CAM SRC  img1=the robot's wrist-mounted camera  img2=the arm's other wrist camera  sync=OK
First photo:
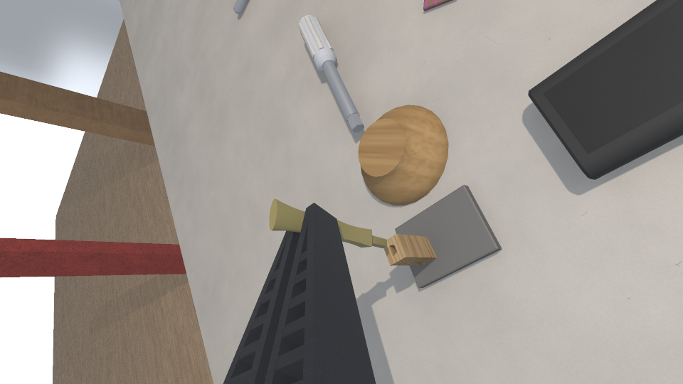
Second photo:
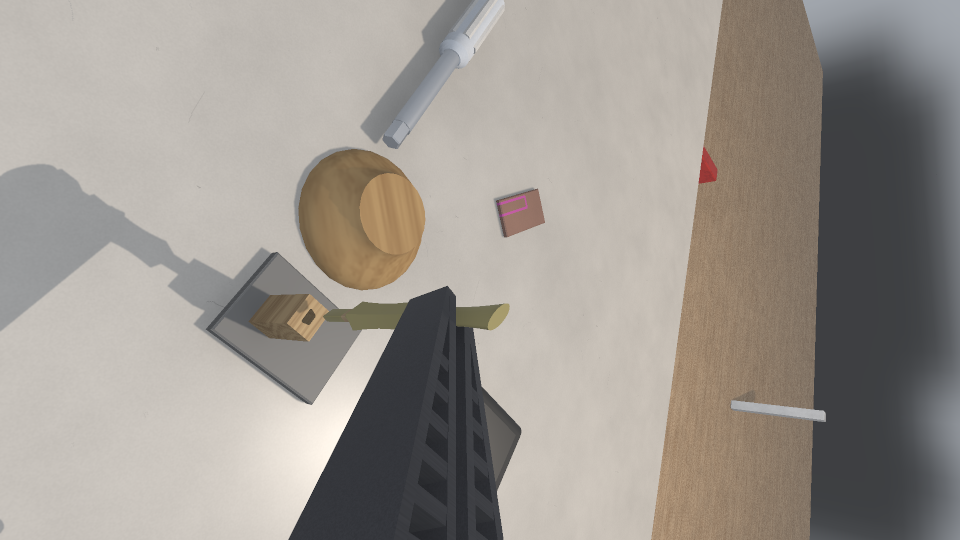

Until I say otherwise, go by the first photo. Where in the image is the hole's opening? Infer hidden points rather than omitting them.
(393, 249)
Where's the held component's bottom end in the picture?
(384, 243)
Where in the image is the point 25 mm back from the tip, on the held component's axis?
(349, 234)
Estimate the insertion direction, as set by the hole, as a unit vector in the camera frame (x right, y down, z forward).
[0.70, 0.15, 0.70]
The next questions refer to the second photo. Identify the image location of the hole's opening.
(309, 317)
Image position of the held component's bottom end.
(329, 315)
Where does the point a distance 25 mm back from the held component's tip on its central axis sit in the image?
(384, 316)
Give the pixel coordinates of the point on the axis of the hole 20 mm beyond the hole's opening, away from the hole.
(343, 318)
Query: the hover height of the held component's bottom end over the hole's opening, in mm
7.4
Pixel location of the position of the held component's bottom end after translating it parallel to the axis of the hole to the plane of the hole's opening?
(317, 315)
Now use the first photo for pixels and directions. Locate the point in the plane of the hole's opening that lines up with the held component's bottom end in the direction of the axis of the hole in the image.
(394, 243)
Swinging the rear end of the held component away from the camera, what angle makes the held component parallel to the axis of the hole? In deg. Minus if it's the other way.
2
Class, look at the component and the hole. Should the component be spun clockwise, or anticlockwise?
anticlockwise
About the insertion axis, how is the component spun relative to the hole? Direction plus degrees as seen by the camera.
CW 22°
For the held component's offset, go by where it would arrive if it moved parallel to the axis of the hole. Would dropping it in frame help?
Yes
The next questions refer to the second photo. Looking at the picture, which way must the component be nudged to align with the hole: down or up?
Down
